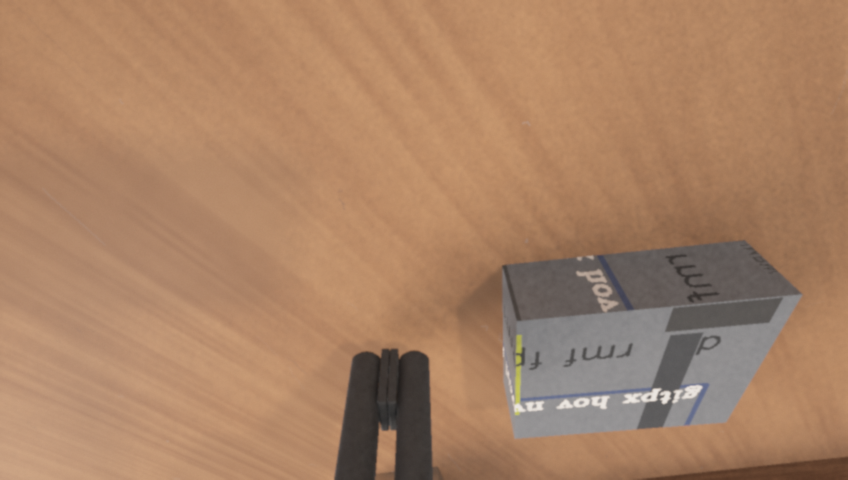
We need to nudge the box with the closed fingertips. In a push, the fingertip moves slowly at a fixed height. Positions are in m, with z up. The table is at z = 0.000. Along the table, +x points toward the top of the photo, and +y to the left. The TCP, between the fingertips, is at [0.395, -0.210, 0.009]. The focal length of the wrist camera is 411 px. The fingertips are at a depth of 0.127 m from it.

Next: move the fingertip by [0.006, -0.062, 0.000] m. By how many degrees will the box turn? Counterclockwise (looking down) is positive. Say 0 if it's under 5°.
0

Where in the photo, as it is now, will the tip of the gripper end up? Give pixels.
[596, 347]
